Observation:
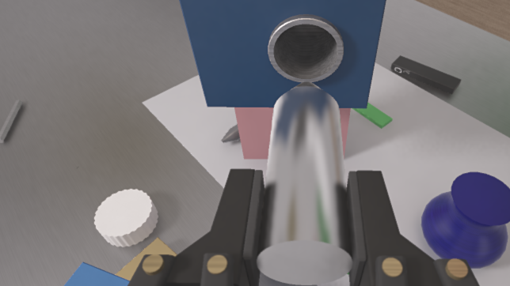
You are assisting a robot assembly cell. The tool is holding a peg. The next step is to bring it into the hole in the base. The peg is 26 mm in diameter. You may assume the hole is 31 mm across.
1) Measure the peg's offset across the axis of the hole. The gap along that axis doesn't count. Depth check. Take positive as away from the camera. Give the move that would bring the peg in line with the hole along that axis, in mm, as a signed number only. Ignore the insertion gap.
+1.9
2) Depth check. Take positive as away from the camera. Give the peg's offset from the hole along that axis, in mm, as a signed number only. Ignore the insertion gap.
-1.9
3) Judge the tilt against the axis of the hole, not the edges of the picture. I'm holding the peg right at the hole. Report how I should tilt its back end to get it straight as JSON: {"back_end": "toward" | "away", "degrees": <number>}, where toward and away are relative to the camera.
{"back_end": "away", "degrees": 3}
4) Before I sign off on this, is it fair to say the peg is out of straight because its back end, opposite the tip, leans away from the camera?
No
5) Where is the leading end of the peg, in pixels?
(306, 90)
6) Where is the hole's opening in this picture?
(305, 53)
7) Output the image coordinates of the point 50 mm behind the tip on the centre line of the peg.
(305, 183)
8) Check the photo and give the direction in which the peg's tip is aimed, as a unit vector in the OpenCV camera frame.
[0.01, -0.71, 0.70]
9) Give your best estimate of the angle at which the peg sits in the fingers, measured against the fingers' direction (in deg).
0°
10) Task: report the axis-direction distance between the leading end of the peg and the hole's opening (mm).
29.5 mm
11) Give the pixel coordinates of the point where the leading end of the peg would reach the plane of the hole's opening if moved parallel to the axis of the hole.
(307, 50)
